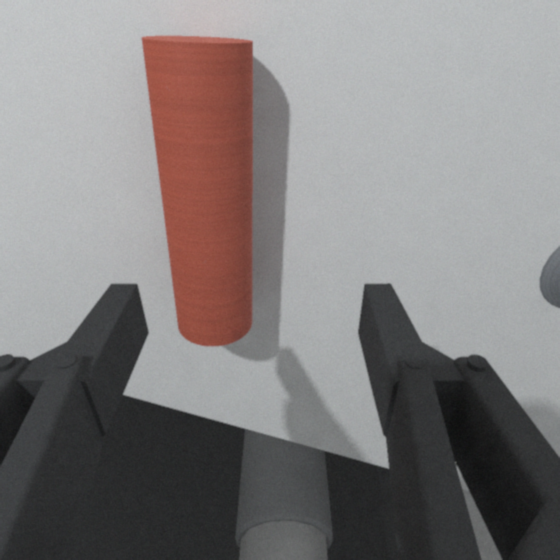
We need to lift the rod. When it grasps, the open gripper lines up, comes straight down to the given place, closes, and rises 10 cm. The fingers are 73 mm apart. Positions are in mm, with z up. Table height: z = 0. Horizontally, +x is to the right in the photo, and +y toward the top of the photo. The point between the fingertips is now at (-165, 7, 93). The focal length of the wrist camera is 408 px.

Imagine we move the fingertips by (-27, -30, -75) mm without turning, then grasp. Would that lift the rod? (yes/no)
yes

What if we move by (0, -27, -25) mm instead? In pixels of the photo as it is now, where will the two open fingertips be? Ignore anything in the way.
(172, 325) and (344, 325)

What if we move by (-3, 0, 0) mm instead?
(136, 309) and (353, 309)

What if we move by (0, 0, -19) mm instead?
(157, 279) and (352, 279)

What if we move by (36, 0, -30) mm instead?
(255, 264) and (439, 263)
